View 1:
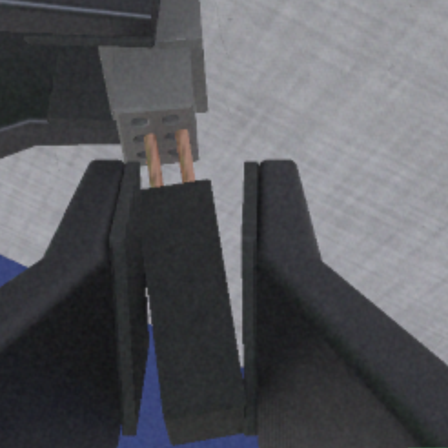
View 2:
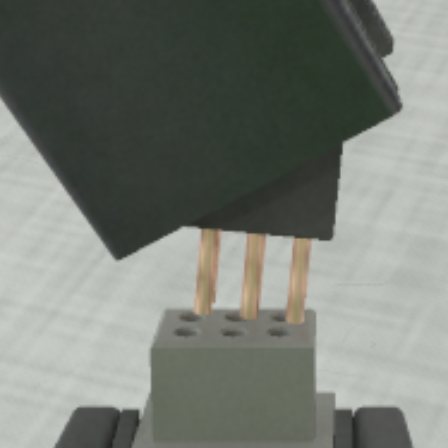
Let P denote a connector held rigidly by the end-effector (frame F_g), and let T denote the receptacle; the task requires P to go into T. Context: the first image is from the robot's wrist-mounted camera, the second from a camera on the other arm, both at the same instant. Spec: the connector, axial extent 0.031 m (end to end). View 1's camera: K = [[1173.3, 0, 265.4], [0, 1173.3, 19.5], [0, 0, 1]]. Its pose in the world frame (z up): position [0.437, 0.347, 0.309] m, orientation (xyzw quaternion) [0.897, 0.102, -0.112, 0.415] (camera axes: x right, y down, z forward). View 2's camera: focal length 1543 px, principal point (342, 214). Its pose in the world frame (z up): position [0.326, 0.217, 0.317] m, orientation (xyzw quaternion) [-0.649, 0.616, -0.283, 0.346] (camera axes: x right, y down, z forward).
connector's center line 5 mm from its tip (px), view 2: (255, 248)
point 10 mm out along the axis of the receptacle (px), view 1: (161, 217)
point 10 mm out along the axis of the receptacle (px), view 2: (233, 198)
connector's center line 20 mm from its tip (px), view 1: (192, 320)
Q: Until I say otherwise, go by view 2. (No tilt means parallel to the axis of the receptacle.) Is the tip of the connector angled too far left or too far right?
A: Too far left
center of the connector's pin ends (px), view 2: (249, 311)
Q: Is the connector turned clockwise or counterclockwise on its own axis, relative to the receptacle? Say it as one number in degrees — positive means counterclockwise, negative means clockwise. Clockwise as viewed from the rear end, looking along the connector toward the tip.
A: 0
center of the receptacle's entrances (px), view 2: (235, 324)
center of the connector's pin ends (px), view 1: (167, 148)
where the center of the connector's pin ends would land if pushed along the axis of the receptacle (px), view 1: (167, 142)
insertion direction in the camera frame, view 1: [-0.09, -0.79, 0.61]
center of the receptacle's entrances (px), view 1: (158, 138)
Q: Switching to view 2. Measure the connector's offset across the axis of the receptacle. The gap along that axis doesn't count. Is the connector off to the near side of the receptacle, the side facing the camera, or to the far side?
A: far
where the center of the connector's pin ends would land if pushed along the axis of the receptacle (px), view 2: (249, 320)
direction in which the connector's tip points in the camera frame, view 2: [-0.10, 0.98, 0.18]
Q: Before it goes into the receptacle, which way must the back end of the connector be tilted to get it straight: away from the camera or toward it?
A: The back end must be tilted 4° toward the camera.
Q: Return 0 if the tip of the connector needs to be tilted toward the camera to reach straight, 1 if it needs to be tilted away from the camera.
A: 1
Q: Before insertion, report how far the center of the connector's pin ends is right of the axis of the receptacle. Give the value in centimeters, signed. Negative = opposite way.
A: +0.1
